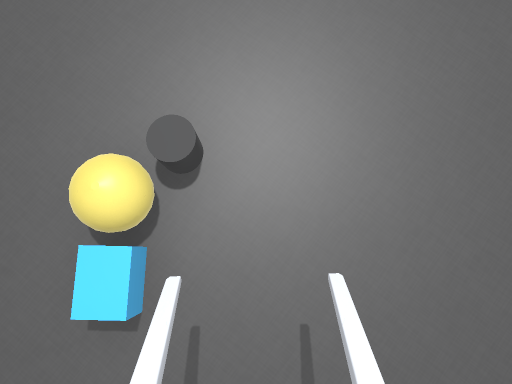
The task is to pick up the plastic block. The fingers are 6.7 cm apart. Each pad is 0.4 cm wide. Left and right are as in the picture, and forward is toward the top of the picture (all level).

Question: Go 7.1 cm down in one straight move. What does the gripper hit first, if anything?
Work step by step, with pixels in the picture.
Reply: Path of the gripper's tip: (254, 277) to (254, 269)
Height above the table: 9.8 cm to 2.7 cm
Nothing is in the way.
Answer: Nothing
